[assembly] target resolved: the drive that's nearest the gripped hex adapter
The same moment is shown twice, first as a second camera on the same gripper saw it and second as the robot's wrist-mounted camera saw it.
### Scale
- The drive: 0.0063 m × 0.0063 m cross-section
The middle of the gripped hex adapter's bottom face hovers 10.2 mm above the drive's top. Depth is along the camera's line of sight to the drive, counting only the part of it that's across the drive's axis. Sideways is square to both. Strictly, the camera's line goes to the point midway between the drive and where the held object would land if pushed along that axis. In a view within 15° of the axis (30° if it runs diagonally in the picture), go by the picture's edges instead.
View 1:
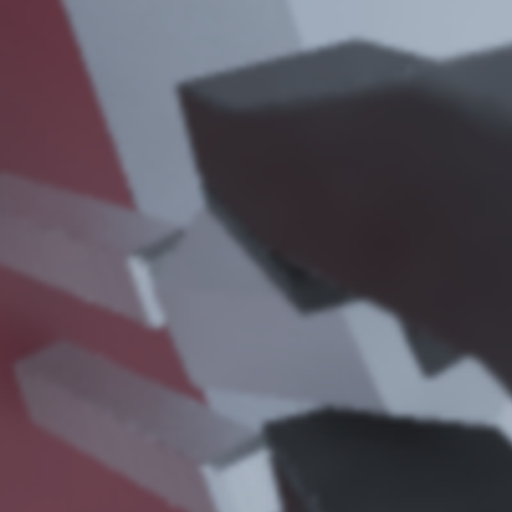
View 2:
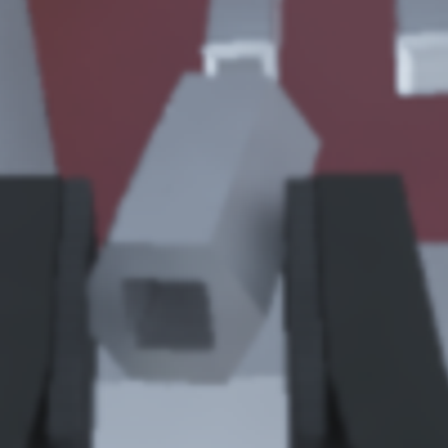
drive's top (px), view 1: x=177, y=278
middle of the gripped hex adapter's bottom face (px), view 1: x=240, y=301
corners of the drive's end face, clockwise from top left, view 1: x=139, y=261, x=193, y=235, x=215, y=296, x=161, y=322
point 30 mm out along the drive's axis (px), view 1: x=392, y=354
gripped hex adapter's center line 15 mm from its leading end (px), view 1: x=346, y=305
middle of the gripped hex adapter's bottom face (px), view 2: x=235, y=138
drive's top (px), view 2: x=240, y=77
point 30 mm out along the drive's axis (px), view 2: x=224, y=276
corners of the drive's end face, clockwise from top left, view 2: x=209, y=54, x=266, y=52, x=270, y=100, x=214, y=103
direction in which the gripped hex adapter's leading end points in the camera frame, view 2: [0.18, -0.55, 0.82]
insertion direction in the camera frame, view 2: [0.03, -0.59, 0.81]
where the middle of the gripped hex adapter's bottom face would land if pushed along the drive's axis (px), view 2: x=240, y=78
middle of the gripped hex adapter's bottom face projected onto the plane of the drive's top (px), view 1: x=176, y=278

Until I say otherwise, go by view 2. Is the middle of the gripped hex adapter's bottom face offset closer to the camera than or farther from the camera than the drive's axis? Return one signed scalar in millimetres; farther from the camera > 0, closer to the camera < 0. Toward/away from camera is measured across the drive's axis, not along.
0

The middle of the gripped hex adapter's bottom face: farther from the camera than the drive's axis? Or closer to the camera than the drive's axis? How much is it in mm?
0 mm

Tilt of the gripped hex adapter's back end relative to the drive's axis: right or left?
left
